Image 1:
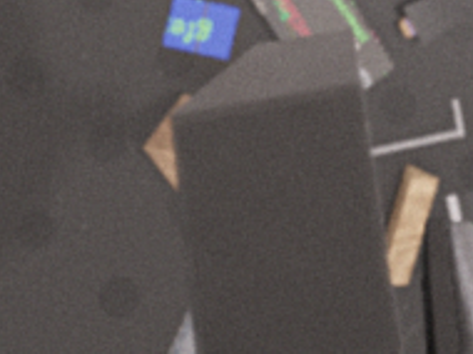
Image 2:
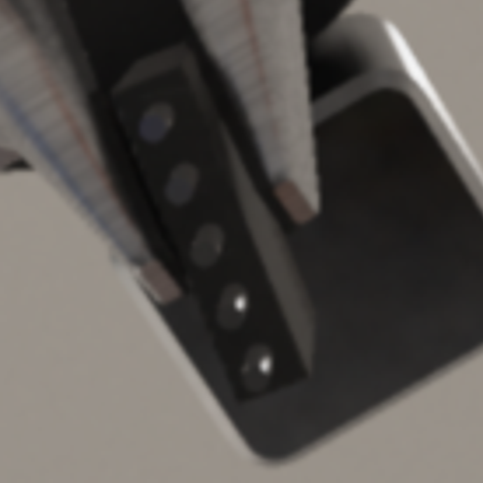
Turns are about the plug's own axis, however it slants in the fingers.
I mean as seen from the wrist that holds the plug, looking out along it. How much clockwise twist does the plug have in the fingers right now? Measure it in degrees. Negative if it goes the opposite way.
-9

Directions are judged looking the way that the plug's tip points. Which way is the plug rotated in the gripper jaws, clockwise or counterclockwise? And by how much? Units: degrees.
counterclockwise, 9°

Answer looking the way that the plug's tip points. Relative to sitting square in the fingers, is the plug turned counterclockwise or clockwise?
counterclockwise

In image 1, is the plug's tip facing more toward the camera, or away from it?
away

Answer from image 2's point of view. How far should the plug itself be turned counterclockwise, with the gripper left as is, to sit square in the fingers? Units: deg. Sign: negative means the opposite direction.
9
